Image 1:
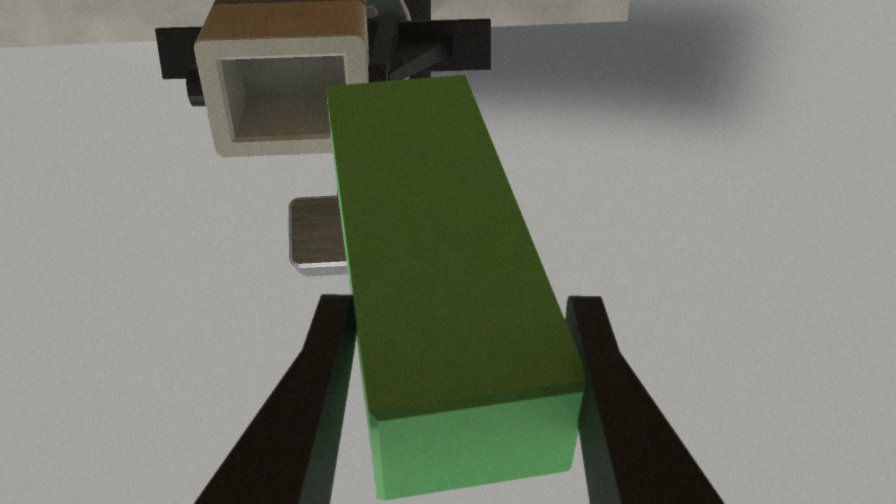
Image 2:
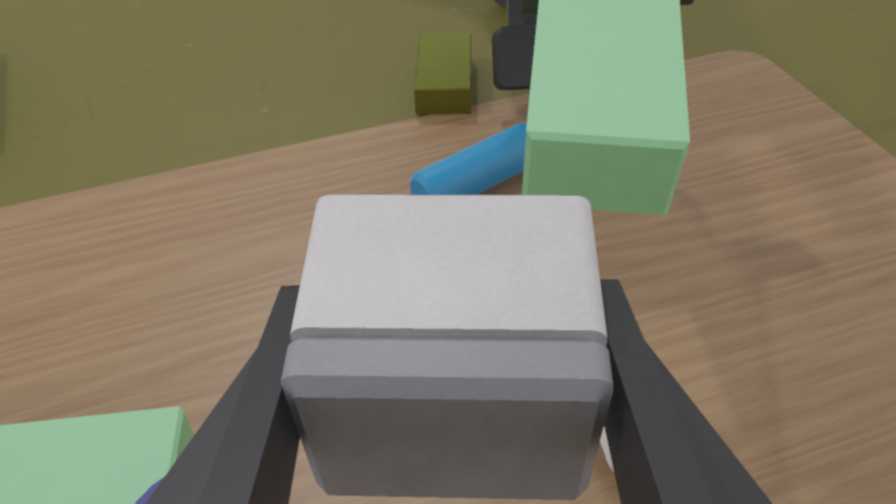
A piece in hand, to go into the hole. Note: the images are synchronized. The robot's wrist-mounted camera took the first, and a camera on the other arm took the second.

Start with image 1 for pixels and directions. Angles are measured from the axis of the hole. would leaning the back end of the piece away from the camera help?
no
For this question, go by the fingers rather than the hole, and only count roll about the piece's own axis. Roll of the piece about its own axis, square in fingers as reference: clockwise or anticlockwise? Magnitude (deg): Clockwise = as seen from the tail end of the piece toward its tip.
1 deg clockwise
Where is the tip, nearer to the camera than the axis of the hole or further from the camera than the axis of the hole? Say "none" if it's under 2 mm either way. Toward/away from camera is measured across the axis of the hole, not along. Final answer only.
Nearer
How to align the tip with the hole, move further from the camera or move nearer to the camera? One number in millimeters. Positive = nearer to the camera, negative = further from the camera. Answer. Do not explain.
-11.1
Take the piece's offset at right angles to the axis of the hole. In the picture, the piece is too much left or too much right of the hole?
Too much right
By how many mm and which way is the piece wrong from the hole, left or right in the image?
26.2 mm right
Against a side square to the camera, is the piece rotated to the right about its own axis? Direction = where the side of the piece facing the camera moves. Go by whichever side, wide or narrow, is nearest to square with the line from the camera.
Yes
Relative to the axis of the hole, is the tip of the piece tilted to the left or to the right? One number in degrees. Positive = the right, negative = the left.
-6
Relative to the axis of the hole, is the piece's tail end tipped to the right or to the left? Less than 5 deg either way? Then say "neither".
Right
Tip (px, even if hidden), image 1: (397, 120)
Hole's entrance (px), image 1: (287, 99)
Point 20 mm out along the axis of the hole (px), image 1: (280, 136)
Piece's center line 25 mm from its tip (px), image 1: (414, 186)
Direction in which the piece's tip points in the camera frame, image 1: [-0.18, -0.65, 0.73]
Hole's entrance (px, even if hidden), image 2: (454, 264)
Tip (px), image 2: (599, 178)
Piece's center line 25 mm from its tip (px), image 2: (601, 91)
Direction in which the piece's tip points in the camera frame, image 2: [-0.13, 0.80, -0.58]
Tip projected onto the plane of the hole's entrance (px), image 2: (615, 292)
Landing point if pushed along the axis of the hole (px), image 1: (393, 69)
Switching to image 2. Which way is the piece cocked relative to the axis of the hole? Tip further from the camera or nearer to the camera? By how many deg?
4 deg further
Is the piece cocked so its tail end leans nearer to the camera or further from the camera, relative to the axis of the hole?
Nearer
